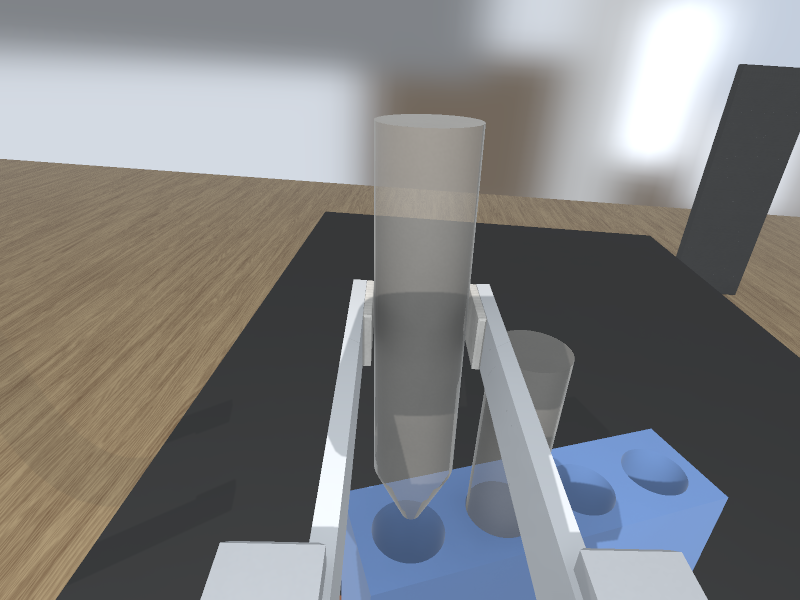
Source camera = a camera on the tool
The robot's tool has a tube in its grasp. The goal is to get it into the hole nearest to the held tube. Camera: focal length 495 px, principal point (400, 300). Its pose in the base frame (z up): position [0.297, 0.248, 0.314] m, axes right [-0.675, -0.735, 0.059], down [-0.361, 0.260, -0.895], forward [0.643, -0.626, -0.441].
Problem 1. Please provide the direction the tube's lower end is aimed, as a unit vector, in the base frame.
[-0.02, -0.03, -1.00]
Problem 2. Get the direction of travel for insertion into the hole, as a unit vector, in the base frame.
[0.00, 0.00, -1.00]
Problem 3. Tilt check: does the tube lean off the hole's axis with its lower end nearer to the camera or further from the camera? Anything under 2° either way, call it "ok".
ok
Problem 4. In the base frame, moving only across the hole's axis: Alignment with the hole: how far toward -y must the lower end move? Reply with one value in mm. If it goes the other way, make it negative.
0.9
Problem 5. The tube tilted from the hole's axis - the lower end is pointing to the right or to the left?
right
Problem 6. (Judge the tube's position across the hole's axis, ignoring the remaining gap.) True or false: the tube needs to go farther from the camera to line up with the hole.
True
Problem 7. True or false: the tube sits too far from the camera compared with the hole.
False
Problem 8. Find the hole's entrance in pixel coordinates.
(408, 529)
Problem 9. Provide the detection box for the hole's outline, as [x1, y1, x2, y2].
[371, 500, 445, 563]
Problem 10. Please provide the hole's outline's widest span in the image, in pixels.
74 px
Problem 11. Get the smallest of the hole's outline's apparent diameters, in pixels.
63 px
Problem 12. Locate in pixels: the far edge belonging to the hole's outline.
(411, 500)
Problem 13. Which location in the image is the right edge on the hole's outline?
(445, 534)
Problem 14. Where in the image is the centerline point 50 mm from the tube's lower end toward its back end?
(415, 404)
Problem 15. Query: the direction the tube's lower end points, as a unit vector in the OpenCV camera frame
[-0.02, 0.89, 0.45]
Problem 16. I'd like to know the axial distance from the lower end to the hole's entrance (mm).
11.5 mm
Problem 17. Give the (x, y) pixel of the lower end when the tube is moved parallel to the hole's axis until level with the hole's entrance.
(408, 532)
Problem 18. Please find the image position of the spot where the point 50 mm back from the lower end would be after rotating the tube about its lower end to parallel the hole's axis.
(421, 403)
